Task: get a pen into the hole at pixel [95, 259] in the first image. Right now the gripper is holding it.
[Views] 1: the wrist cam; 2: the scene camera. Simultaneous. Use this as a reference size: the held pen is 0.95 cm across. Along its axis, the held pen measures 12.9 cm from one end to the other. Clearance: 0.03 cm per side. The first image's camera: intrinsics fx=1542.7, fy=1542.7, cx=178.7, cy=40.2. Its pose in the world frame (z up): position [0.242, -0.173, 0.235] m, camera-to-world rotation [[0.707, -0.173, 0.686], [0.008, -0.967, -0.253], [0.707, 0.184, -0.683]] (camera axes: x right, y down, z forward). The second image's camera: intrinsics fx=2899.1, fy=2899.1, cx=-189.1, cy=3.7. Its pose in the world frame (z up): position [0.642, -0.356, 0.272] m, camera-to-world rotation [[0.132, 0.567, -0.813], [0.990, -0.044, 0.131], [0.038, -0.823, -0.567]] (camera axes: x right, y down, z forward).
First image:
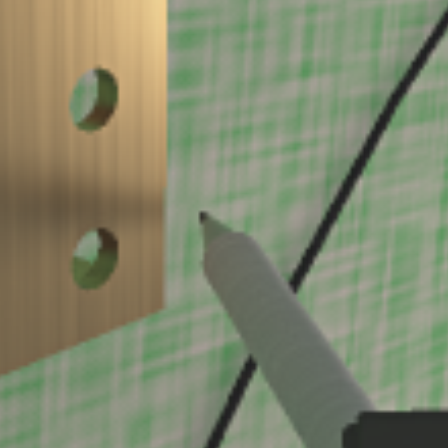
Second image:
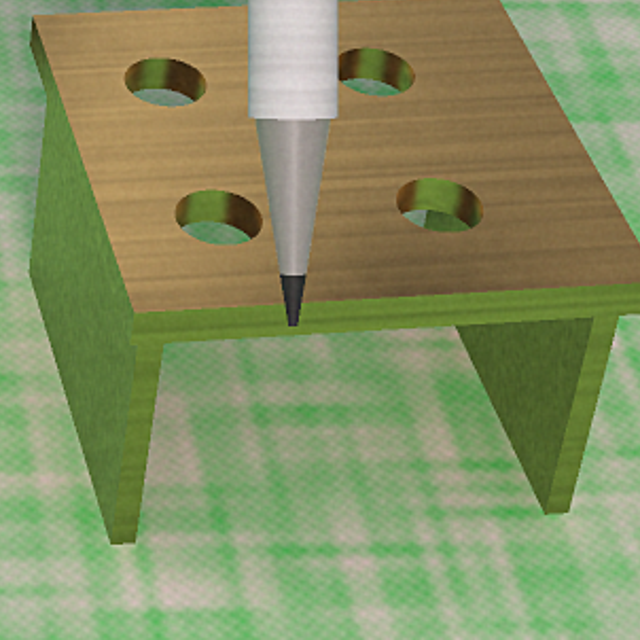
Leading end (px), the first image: [202, 213]
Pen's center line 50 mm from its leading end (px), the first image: [279, 332]
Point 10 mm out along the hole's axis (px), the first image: [139, 277]
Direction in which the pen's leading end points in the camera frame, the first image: [-0.19, -0.21, 0.96]
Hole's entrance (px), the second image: [218, 217]
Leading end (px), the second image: [293, 326]
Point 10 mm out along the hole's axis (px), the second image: [229, 147]
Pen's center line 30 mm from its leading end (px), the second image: [292, 46]
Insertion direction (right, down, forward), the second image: [-0.04, 0.82, 0.57]
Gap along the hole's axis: 2.3 mm
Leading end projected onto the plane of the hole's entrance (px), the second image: [290, 342]
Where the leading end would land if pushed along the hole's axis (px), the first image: [192, 210]
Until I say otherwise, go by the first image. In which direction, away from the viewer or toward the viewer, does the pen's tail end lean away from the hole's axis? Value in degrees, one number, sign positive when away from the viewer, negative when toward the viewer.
-31.2
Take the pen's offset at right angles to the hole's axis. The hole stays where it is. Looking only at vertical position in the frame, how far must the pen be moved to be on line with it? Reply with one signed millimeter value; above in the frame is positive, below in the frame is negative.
-13.0 mm
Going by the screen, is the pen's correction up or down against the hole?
The correction is down on the screen.
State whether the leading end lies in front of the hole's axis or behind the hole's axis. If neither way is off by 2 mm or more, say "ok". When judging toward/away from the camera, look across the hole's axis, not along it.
Behind
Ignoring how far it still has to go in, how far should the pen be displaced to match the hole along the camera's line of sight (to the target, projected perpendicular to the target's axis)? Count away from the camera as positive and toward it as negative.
-17.6 mm
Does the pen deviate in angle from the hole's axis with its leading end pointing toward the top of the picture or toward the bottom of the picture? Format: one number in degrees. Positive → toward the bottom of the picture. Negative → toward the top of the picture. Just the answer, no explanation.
-14.2
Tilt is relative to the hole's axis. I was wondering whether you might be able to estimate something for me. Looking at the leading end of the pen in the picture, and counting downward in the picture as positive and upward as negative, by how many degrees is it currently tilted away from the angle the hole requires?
-14.2°
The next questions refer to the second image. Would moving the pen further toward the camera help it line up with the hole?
No
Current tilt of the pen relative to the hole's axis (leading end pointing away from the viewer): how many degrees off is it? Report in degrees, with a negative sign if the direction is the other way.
-32.9
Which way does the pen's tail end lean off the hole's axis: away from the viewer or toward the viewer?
Away
